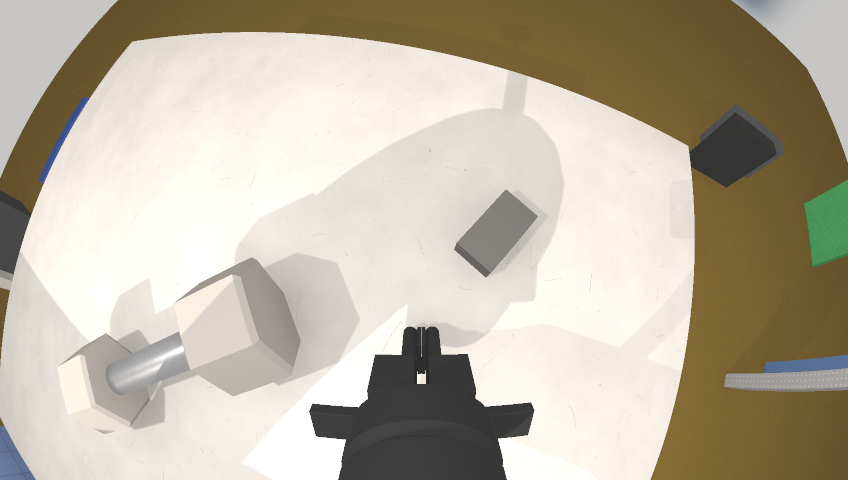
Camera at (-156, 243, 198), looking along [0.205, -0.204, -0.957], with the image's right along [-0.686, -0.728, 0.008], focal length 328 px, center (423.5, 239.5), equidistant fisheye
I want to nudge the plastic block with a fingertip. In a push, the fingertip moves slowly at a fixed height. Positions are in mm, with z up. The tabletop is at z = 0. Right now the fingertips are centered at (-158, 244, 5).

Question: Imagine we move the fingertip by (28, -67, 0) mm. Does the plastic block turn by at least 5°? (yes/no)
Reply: yes

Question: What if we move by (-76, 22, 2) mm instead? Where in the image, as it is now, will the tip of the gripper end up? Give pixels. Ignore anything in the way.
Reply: (482, 453)
